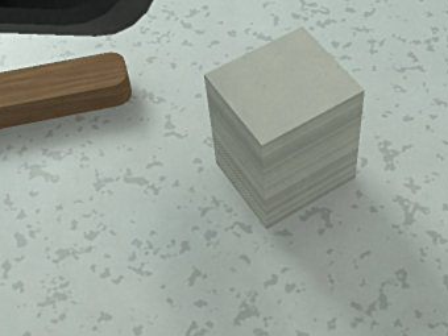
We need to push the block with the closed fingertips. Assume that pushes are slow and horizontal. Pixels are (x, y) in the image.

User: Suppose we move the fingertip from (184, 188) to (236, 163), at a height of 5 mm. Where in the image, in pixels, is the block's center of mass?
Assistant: (284, 129)

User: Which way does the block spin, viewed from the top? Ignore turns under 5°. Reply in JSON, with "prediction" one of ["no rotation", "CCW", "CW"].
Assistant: {"prediction": "CW"}
